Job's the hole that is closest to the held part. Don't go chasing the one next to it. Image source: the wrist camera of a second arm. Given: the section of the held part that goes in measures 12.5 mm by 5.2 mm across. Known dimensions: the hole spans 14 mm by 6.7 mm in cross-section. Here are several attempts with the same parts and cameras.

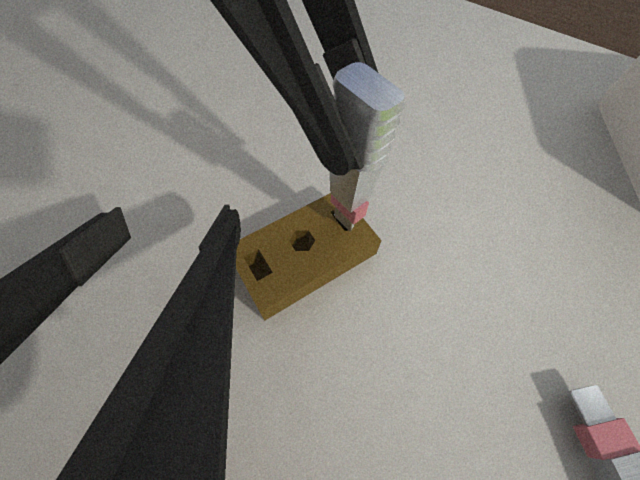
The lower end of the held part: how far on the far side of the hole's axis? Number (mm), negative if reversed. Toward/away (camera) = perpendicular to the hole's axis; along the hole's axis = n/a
-1.7
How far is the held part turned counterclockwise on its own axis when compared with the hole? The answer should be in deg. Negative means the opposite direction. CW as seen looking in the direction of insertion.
8
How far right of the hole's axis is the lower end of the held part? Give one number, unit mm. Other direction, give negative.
1.6
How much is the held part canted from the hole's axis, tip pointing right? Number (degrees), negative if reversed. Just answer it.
0
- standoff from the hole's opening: 0.6 mm

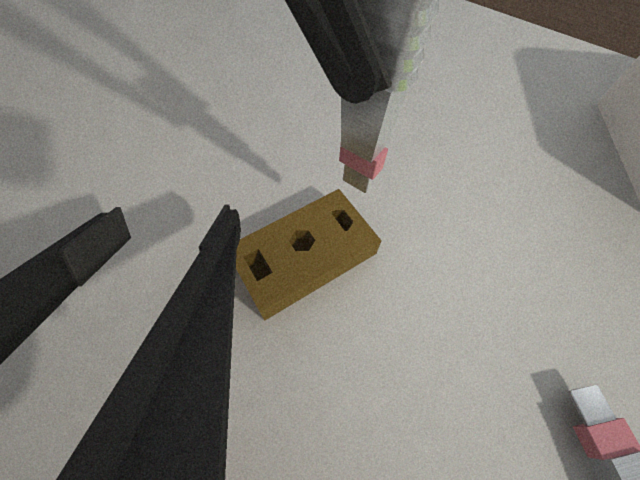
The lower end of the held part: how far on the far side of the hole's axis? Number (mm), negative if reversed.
2.0
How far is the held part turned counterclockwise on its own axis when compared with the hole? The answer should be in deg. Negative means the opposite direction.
21
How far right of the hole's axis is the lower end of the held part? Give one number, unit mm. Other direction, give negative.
3.8
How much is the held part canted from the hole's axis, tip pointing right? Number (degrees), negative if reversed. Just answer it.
0
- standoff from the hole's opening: 27.0 mm

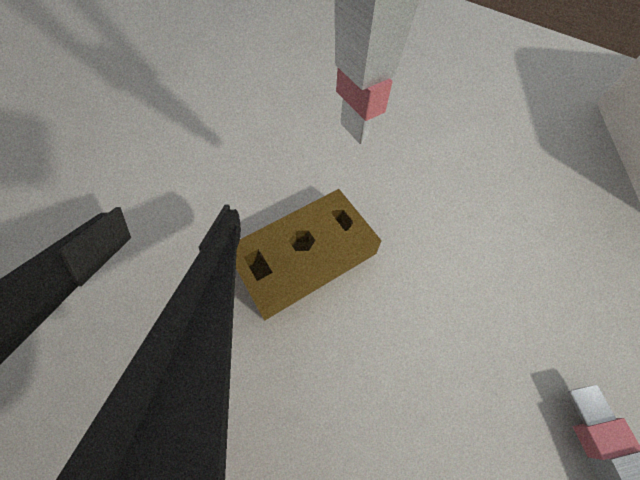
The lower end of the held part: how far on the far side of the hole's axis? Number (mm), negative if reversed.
0.0
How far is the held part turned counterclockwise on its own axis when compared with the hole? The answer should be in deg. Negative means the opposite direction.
0
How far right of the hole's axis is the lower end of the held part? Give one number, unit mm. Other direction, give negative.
0.0
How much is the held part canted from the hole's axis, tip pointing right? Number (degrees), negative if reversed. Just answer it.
0
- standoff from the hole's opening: 57.9 mm

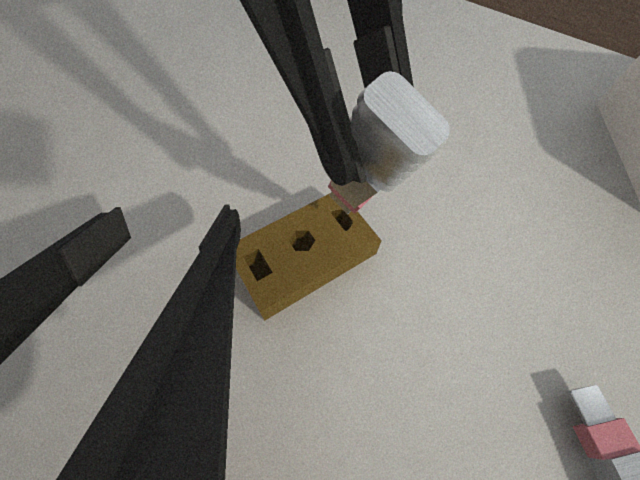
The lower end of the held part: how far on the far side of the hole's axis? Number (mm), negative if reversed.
-0.7
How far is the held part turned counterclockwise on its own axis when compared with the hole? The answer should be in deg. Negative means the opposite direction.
13
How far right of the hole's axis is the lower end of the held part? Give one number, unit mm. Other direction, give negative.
-1.6
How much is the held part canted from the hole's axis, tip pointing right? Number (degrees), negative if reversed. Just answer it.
-9
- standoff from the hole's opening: 15.6 mm

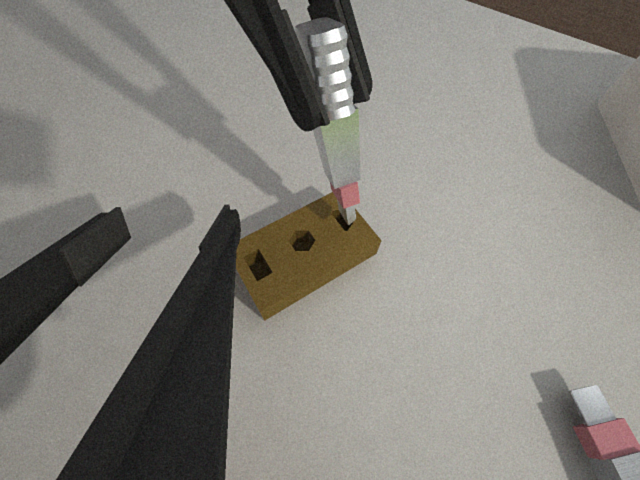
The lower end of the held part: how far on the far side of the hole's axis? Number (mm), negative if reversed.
-4.1
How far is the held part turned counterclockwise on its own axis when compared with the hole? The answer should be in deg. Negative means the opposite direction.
-13
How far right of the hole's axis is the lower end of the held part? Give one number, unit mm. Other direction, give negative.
2.4
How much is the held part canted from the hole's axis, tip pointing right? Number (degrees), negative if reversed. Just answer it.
14
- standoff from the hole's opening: 9.4 mm

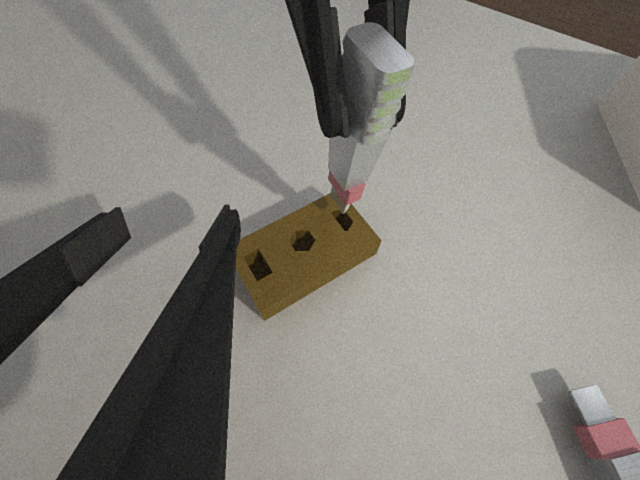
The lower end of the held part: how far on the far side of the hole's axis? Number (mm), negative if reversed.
2.7
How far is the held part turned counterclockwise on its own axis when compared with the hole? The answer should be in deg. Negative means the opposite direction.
-3
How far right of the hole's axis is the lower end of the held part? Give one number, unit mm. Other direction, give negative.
-2.2
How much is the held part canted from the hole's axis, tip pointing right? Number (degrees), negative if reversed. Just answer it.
-4
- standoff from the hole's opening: 9.5 mm

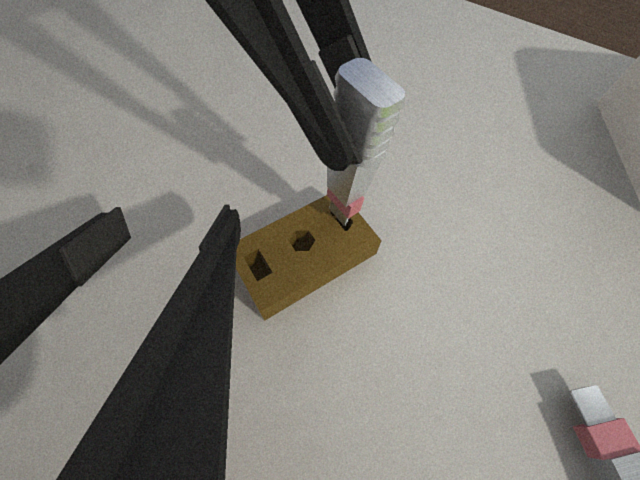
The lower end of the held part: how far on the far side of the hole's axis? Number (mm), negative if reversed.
1.5
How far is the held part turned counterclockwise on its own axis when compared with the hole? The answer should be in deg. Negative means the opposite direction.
6
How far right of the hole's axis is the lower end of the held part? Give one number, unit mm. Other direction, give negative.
-1.5
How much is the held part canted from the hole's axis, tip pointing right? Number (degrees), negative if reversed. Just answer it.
-3
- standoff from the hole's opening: 0.6 mm
